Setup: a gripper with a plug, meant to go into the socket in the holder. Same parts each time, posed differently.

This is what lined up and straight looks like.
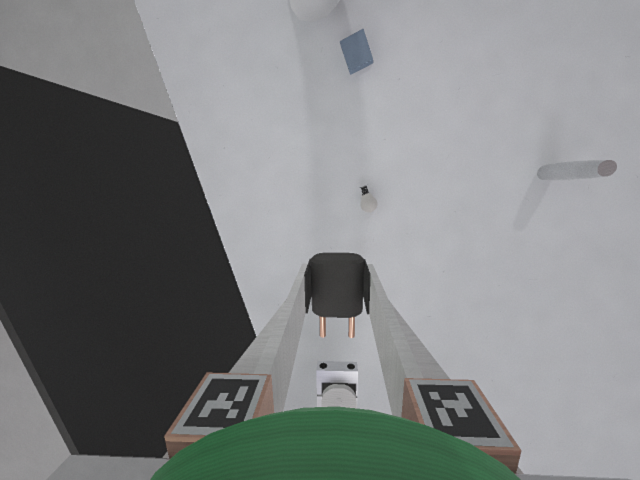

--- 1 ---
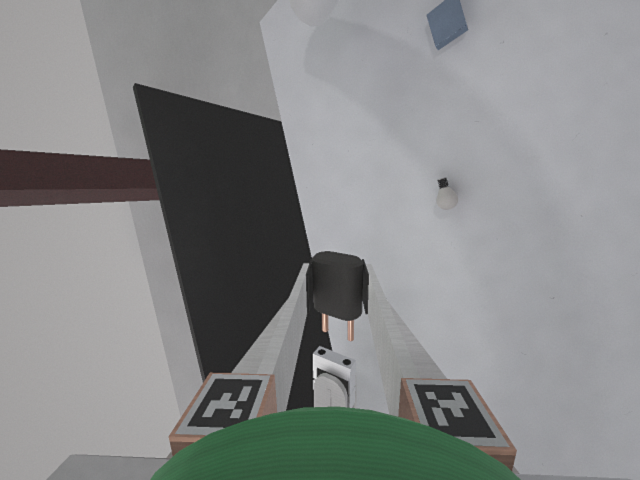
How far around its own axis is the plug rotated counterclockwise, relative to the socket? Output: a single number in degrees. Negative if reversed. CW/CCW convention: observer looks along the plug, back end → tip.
-1
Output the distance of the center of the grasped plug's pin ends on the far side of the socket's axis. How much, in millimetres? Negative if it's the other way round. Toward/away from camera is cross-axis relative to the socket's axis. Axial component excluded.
+4.5
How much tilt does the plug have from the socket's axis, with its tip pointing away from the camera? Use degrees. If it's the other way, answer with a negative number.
+2
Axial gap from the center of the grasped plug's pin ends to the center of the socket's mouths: 13.6 mm

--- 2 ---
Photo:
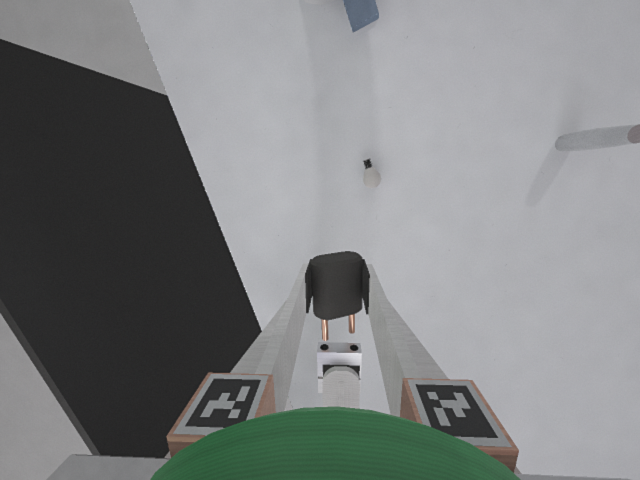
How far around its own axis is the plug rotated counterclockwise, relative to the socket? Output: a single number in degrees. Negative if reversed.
+22
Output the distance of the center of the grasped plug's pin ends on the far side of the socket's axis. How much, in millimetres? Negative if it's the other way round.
+7.8
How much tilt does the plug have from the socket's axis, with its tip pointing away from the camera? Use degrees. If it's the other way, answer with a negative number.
-3
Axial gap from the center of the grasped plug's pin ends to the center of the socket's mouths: 2.6 mm
